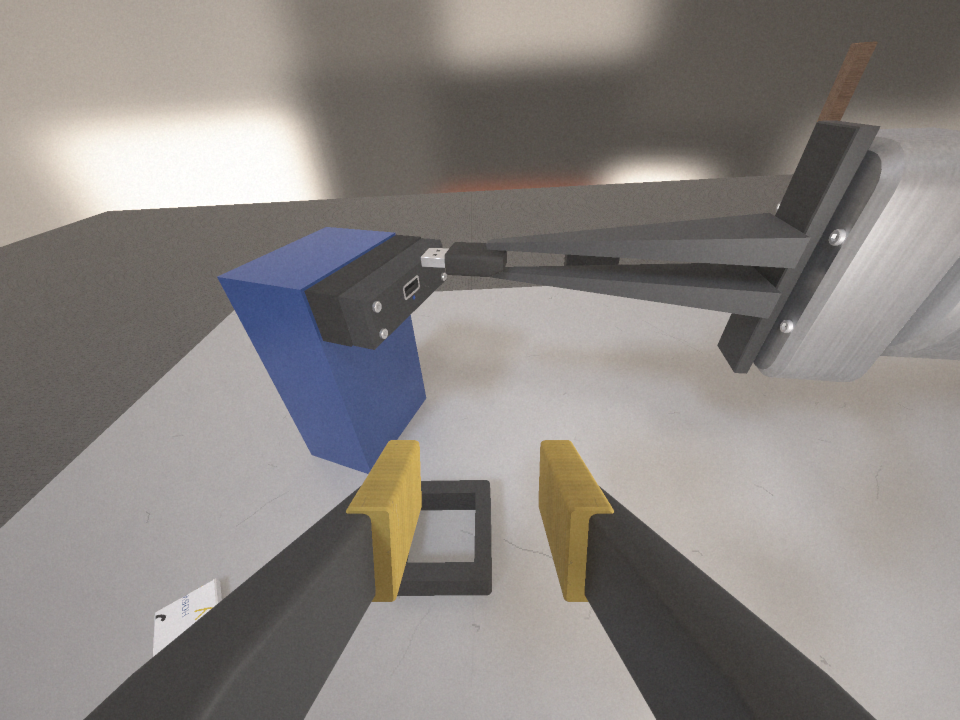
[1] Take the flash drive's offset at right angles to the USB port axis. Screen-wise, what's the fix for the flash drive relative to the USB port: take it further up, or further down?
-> Take it further down on the screen.

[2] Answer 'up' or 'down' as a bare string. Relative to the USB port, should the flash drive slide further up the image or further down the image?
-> down

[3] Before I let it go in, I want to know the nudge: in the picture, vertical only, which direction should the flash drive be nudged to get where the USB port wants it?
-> Down

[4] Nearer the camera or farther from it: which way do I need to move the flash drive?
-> Farther from it.

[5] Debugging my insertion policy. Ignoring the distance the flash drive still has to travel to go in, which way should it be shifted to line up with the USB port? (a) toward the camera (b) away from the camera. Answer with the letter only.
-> b

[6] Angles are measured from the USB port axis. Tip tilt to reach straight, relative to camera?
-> 7° away from the camera.

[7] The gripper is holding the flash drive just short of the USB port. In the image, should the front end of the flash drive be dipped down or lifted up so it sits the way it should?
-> up
